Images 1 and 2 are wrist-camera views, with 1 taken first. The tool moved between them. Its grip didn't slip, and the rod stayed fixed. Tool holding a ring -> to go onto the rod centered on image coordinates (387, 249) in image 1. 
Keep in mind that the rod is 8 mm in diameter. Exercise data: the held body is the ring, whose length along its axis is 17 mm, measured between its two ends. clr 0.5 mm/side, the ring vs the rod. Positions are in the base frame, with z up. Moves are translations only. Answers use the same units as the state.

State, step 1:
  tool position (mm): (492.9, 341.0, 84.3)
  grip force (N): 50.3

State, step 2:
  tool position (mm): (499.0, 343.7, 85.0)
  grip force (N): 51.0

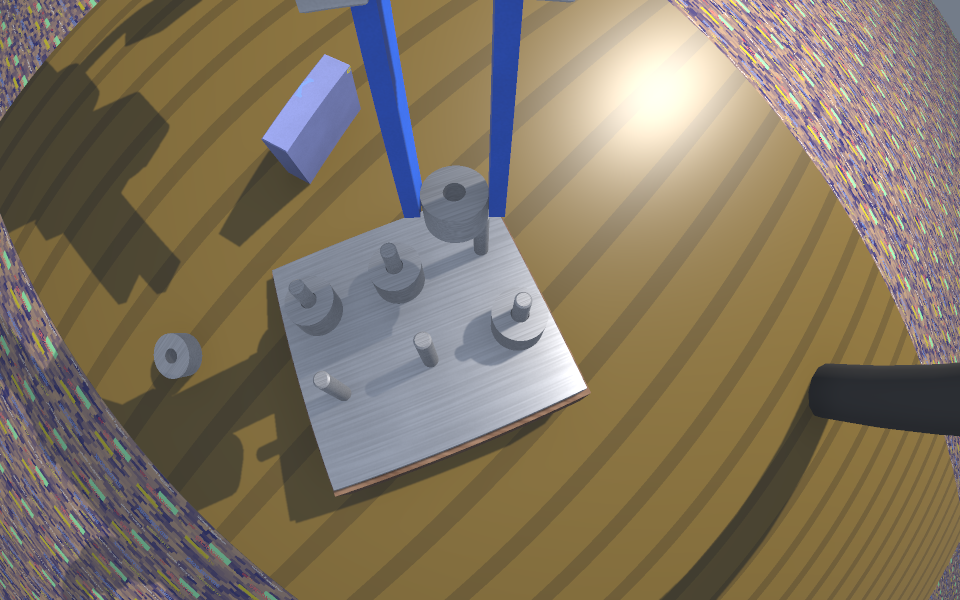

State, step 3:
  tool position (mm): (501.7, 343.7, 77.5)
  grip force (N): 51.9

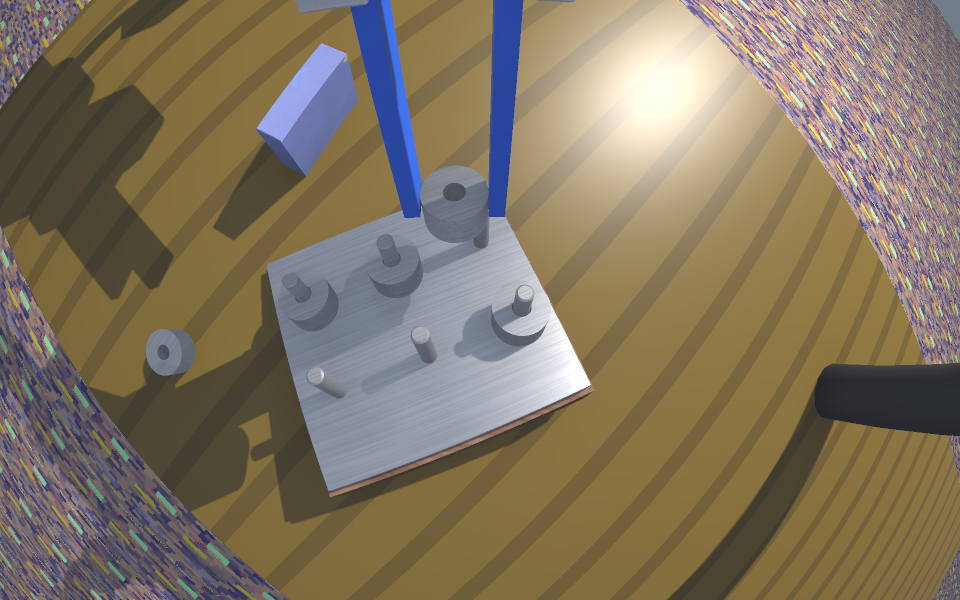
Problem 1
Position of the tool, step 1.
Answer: (492.9, 341.0, 84.3)
